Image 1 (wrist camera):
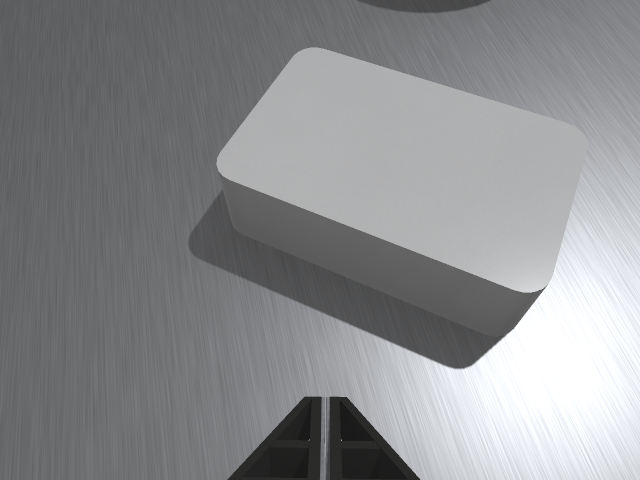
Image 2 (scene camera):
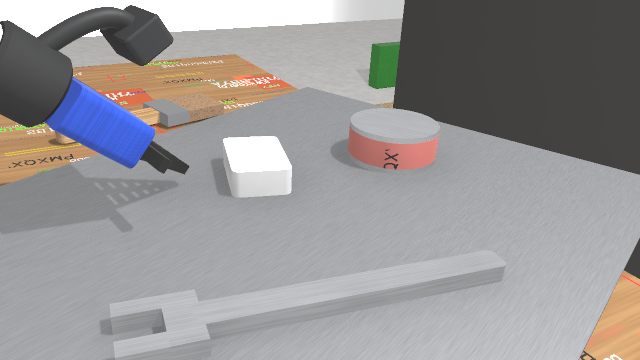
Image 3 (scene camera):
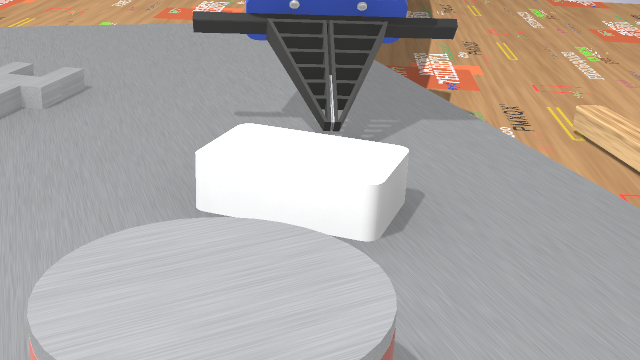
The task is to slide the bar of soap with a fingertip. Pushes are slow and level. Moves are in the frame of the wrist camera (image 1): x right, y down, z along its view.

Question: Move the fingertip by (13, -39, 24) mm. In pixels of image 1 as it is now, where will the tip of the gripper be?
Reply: (382, 213)

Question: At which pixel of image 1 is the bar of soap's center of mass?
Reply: (398, 180)

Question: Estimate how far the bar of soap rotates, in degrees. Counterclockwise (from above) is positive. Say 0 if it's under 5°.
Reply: 0
